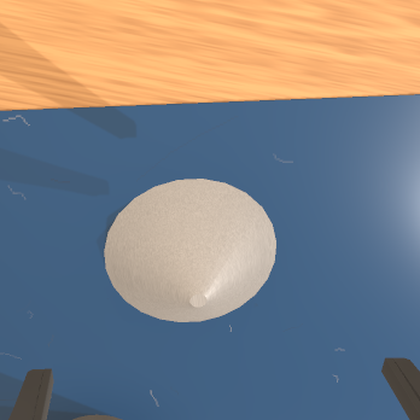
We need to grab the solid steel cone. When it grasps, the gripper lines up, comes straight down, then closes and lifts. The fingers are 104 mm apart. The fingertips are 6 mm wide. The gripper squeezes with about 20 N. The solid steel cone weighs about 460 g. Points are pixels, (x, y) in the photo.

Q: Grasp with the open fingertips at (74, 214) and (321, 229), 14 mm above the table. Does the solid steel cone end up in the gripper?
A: No.
